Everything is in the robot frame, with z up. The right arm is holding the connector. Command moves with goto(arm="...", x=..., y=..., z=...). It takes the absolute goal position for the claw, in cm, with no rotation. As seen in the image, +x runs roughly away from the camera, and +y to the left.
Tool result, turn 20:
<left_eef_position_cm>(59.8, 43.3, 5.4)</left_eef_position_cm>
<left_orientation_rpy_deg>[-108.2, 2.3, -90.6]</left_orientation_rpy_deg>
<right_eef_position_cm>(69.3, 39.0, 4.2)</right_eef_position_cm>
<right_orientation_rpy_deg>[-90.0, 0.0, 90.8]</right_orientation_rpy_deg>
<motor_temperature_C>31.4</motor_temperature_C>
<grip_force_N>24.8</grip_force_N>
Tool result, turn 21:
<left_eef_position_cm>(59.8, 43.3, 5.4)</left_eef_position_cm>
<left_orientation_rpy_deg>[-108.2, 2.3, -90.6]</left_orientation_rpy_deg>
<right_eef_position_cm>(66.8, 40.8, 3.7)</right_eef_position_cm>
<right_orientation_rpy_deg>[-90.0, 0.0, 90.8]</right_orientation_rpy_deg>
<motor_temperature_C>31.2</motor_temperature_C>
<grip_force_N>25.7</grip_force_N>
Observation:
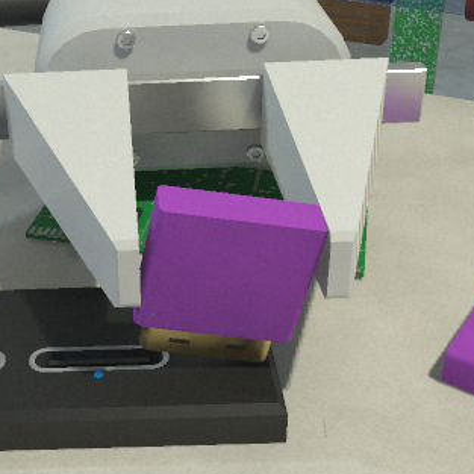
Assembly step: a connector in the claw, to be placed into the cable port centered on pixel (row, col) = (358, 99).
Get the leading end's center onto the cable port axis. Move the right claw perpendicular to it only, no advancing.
goto(arm="right", x=67.0, y=42.9, z=3.7)
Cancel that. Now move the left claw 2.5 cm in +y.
goto(arm="left", x=59.8, y=45.8, z=5.4)
